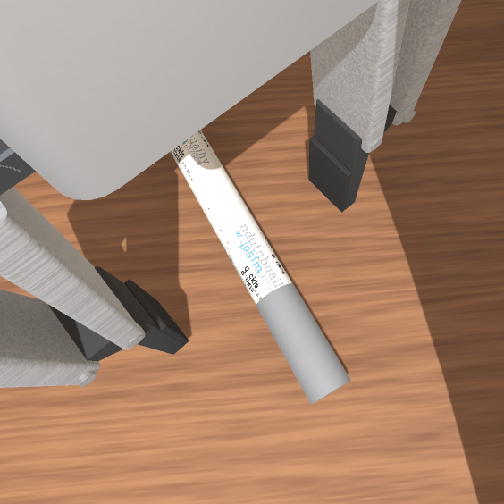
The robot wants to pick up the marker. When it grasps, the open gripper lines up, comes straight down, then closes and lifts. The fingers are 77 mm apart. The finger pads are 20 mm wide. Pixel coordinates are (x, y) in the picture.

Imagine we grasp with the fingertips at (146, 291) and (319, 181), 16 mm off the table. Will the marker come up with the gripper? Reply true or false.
false
